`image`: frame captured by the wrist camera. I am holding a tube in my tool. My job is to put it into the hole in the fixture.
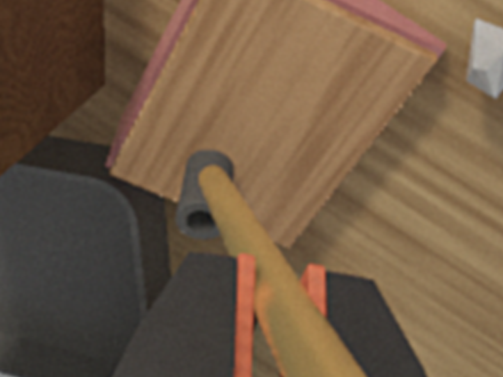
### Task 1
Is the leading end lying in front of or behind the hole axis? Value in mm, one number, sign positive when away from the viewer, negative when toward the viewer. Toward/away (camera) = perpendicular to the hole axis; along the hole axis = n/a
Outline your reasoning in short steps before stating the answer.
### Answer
Leading end at (212, 179), hole at (201, 221)
Gap along the axis ≈ 2.0 mm
Pushed straight in, it lands at (213, 174)
Its miss has a component of 48.9 px toward the viewer
Scale that way ≈ 3.14 px/mm
Offset = 48.9 / 3.14 = 15.6 mm
=> -15.6

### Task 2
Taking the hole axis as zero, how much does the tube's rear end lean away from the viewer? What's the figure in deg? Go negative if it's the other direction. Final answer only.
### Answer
-33

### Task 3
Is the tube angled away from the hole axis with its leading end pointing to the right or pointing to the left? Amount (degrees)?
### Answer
6 degrees left
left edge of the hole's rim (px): (185, 219)
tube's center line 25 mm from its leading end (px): (223, 199)
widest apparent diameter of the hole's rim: 31 px
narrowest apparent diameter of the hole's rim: 22 px
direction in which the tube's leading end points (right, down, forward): [-0.07, -0.12, 0.99]
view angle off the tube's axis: 10 degrees
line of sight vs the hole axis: 44 degrees
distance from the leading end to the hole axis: 15.6 mm
